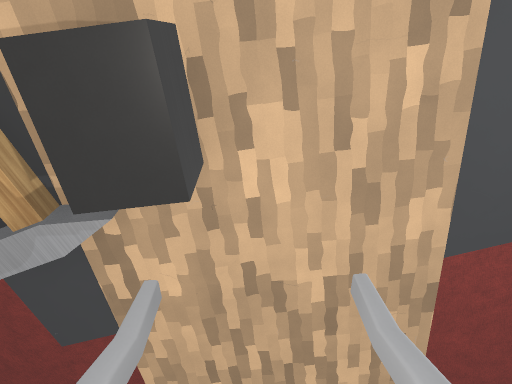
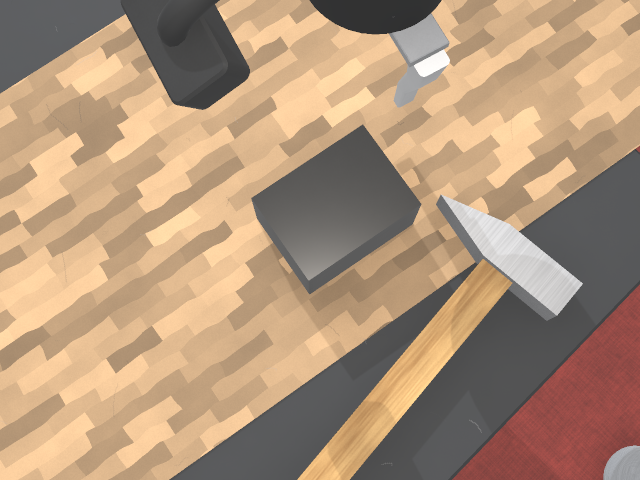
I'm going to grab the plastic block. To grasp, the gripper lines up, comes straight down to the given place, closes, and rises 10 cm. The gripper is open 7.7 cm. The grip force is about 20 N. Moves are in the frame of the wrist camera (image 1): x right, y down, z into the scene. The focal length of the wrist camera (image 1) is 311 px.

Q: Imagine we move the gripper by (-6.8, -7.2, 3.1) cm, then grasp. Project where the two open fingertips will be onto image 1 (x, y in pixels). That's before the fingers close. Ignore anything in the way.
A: (45, 126) and (198, 122)

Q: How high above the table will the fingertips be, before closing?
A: 3.2 cm

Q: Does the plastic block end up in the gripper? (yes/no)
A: yes
